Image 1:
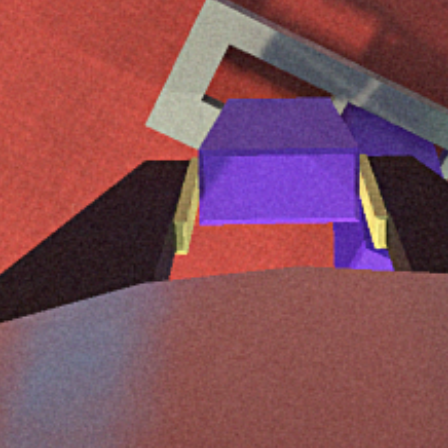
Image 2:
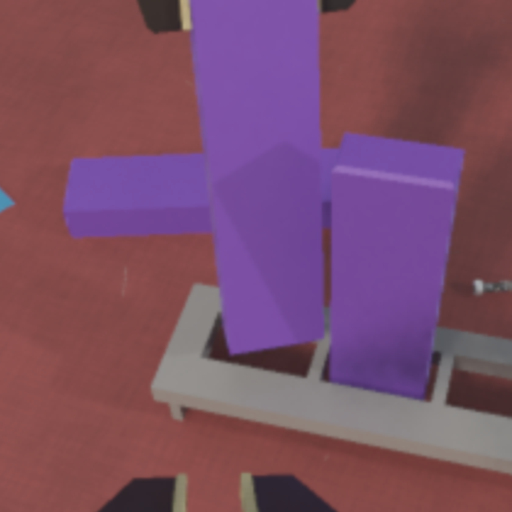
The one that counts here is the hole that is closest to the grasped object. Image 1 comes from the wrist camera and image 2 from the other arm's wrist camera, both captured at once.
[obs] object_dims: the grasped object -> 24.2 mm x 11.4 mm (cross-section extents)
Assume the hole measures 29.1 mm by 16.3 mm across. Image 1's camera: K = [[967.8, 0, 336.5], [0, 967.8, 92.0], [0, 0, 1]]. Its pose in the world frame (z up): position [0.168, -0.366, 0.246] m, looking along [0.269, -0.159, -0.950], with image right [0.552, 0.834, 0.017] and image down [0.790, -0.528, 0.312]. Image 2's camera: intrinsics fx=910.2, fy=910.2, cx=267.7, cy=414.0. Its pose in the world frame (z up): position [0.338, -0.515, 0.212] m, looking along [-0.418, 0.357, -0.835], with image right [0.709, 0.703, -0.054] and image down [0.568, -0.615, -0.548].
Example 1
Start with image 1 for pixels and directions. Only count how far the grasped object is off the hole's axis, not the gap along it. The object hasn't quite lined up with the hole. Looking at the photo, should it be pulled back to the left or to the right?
It should be pulled back to the left.
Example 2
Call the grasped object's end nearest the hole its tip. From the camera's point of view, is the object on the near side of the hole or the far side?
The far side.
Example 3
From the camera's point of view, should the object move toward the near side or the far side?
Toward the near side.
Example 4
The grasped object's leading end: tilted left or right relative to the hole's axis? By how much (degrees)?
0°
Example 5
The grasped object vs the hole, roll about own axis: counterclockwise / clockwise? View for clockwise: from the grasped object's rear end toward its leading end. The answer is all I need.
counterclockwise
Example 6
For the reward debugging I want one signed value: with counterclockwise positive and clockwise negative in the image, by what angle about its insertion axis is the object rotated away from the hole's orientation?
27°
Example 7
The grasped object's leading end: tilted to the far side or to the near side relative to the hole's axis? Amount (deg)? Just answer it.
far side, 14°
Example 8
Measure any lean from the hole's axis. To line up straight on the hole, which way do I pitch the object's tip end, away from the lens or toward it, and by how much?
Toward the lens, 14°
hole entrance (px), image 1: [268, 98]
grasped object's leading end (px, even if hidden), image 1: [279, 121]
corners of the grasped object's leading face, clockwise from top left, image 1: [232, 102], [325, 101], [325, 140], [232, 142]
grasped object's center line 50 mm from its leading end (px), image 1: [279, 150]
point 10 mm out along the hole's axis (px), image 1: [266, 111]
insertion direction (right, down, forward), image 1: [-0.02, -0.31, 0.95]
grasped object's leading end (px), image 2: [273, 335]
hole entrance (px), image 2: [261, 343]
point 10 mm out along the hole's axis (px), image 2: [259, 320]
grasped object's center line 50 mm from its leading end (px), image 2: [261, 156]
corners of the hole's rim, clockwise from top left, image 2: [218, 311], [322, 330], [307, 378], [200, 357]
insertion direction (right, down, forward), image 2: [0.05, 0.55, 0.84]
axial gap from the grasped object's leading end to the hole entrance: 7.0 mm
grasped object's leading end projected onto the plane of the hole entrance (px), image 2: [274, 352]
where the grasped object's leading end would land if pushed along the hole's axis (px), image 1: [280, 111]
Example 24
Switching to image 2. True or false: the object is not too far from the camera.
True
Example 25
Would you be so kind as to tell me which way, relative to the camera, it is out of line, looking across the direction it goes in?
Toward the camera
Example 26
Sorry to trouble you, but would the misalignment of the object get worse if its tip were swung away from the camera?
No
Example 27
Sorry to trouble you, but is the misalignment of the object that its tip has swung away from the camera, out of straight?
No
